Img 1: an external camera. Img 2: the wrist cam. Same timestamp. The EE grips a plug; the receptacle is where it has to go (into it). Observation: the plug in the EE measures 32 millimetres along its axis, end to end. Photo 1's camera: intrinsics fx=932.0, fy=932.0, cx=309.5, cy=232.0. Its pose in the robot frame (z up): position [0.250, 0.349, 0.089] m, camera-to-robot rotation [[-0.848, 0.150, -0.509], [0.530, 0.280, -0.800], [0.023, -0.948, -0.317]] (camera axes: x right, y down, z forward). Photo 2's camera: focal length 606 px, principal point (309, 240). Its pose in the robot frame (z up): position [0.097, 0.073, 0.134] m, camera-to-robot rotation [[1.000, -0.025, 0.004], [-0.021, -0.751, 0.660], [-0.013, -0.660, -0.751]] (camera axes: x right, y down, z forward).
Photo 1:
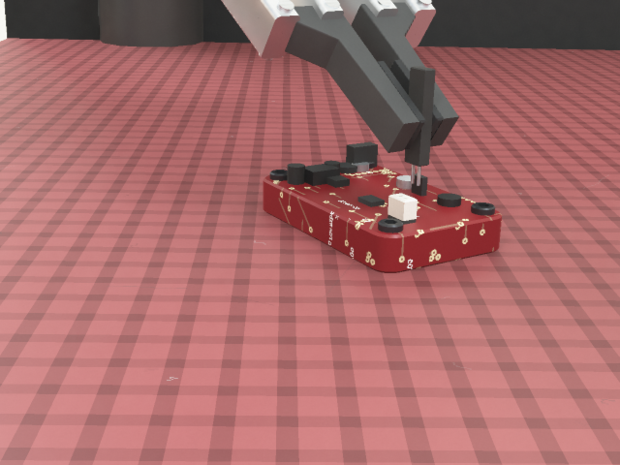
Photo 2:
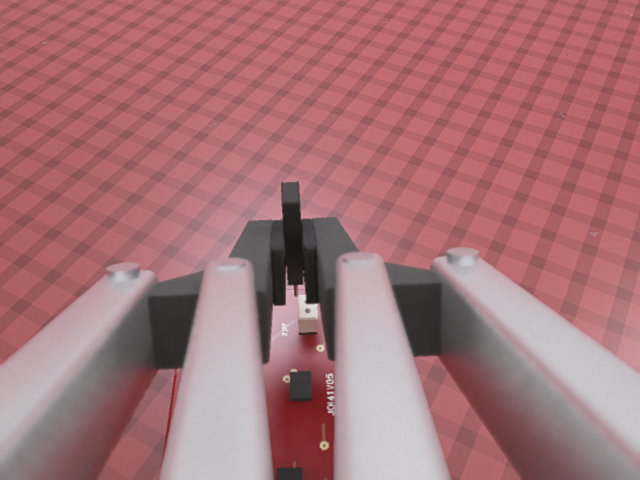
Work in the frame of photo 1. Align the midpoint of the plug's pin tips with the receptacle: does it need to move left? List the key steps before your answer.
Tip at (415, 184), receptacle at (403, 196)
Gap along the axis ≈ 3.7 mm
Pushed straight in, it lands at (414, 197)
Its miss has a component of 11.4 px right
Scale that way ≈ 3.67 px/mm
Offset = 11.4 / 3.67 = 3.1 mm
So: Yes
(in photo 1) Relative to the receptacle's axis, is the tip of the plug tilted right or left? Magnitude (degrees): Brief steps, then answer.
Tip at (415, 184)
30 mm back along its center line: (422, 73)
If it were straight, that would be at (421, 73)
The difference has a component of 0.5 px right
At about 3.83 px/mm, that's 0.5 / 3.83 = 0.1 mm
Its rear end leans asin(0.1 / 30) = 0° that way
So: 0°
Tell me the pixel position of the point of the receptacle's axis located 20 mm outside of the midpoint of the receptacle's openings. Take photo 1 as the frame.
(407, 124)
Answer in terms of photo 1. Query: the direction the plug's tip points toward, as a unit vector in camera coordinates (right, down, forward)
[-0.03, 0.95, 0.31]
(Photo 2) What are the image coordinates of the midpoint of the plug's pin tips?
(296, 290)
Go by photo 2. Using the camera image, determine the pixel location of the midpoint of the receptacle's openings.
(307, 306)
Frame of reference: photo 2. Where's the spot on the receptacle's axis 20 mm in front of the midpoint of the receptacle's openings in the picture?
(306, 250)
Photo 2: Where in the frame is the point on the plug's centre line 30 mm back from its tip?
(290, 197)
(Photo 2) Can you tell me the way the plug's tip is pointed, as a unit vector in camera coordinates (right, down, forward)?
[0.02, 0.66, 0.75]
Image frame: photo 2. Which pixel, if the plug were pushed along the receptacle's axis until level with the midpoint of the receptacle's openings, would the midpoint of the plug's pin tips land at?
(296, 300)
